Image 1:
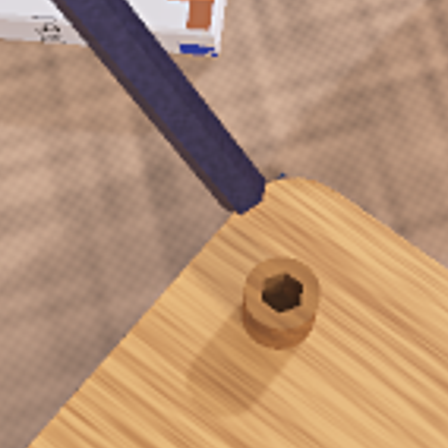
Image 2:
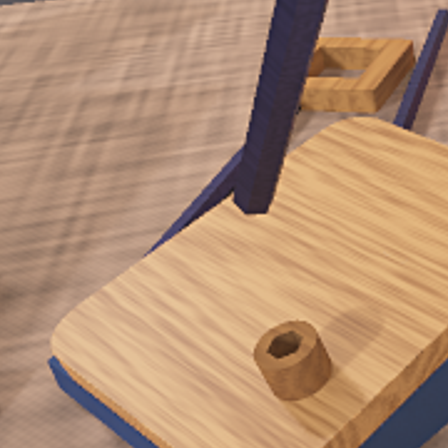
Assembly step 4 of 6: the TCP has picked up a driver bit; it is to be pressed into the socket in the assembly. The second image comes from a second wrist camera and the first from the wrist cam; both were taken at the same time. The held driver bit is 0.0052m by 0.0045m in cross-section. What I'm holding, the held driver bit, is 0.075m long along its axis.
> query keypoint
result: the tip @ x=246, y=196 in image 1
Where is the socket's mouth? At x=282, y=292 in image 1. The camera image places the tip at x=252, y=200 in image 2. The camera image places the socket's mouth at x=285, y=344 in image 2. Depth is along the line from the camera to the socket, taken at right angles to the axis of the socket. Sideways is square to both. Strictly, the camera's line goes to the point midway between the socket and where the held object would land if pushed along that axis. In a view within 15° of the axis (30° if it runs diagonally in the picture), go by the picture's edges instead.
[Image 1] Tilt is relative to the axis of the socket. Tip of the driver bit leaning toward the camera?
Yes
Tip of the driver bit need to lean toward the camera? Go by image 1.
No
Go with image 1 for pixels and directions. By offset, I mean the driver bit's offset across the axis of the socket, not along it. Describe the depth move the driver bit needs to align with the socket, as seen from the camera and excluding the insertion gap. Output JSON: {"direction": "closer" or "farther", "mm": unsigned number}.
{"direction": "farther", "mm": 1.1}
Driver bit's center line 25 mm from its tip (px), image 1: x=111, y=28
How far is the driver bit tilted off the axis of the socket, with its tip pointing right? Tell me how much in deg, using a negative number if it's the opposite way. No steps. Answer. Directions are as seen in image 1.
+32.7
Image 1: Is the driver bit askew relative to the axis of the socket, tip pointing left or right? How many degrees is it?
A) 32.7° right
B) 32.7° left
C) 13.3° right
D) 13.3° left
A
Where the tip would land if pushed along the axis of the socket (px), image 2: x=321, y=337
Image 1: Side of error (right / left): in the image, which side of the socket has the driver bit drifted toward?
Left
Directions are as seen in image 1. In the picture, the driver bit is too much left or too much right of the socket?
Too much left
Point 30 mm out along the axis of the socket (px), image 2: x=203, y=192
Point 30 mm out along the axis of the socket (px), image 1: x=301, y=181
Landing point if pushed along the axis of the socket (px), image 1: x=237, y=295
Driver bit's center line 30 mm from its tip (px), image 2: x=287, y=61
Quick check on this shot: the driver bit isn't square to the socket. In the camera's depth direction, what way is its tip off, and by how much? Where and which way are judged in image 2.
Away from the camera, 30.7°
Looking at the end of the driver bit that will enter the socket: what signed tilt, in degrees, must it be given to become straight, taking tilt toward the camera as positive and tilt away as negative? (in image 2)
30.7°
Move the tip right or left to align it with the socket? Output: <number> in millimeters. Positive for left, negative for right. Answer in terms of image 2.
+4.8
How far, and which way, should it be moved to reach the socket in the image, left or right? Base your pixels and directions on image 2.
4.8 mm left
